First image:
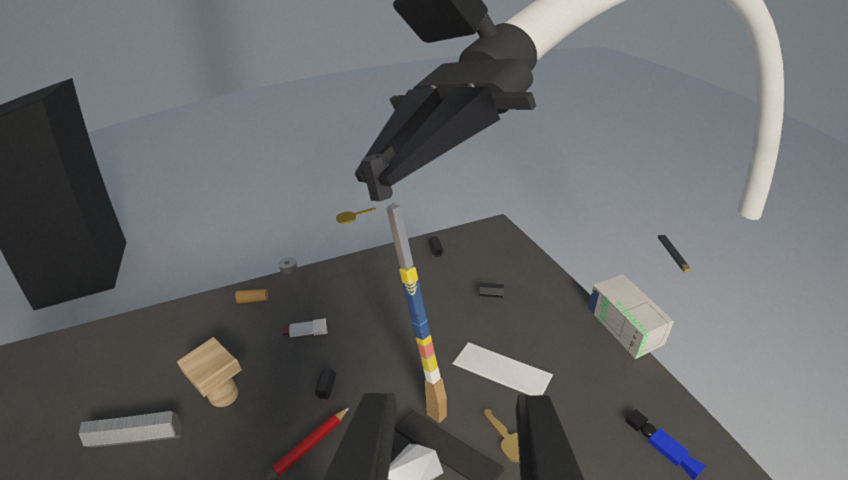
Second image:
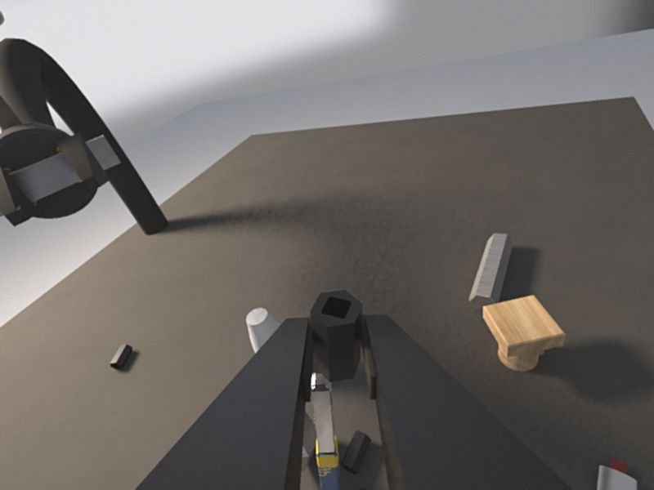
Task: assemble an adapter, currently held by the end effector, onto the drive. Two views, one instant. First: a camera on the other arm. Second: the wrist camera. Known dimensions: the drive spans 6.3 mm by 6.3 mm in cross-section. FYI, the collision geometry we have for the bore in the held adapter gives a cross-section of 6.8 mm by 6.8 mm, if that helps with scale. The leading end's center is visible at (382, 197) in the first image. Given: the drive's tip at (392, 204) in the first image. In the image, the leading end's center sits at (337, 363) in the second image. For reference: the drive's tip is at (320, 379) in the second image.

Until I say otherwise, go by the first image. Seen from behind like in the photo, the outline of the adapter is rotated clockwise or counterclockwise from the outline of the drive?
clockwise
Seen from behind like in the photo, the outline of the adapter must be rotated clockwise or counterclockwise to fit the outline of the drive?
counterclockwise
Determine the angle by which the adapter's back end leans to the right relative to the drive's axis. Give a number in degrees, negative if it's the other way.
0
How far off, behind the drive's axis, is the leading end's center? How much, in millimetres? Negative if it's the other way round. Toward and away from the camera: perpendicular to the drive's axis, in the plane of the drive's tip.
+3
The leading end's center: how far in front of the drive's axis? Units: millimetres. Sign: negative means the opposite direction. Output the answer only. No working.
-3
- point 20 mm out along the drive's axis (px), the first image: (385, 173)
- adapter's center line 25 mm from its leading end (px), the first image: (372, 157)
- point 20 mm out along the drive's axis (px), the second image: (316, 338)
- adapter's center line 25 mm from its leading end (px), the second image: (336, 307)
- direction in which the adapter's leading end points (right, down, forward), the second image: [0.03, 0.80, 0.60]
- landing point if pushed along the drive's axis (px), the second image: (338, 372)
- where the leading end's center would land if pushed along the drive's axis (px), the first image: (383, 204)
